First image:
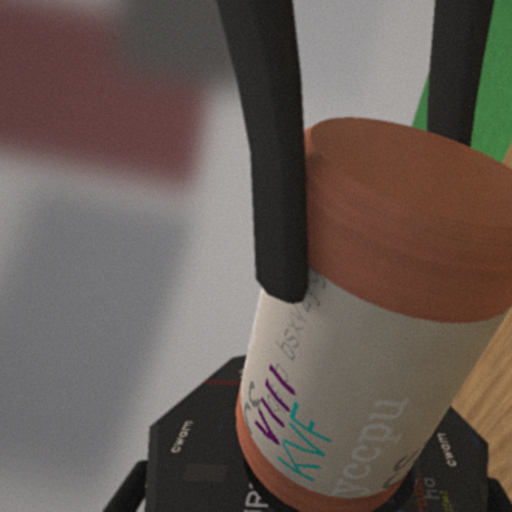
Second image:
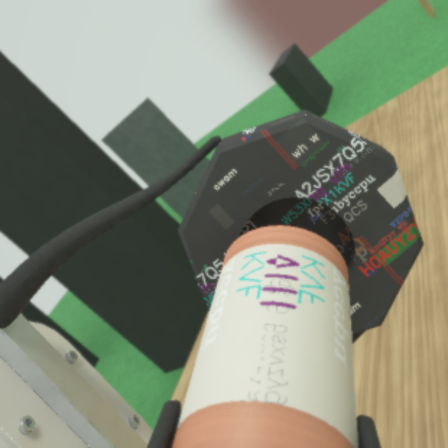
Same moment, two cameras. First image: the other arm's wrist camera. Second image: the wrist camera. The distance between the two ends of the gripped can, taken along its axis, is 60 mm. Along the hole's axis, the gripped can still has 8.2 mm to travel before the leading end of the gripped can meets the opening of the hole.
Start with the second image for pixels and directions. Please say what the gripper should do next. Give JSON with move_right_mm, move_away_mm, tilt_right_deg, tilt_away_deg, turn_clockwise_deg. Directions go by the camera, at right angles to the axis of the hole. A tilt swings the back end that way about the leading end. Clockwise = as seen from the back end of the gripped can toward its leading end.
{"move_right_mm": 3.3, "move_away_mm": -0.2, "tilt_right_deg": 6, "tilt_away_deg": -21, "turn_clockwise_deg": 0}
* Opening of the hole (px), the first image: [331, 443]
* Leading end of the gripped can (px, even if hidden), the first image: [323, 418]
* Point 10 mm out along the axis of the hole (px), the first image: [333, 402]
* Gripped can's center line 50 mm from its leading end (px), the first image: [401, 219]
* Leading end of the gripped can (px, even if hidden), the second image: [285, 268]
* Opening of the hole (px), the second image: [295, 255]
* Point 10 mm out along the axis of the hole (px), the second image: [296, 270]
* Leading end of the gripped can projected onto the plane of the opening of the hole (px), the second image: [285, 256]
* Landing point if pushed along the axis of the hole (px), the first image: [321, 452]
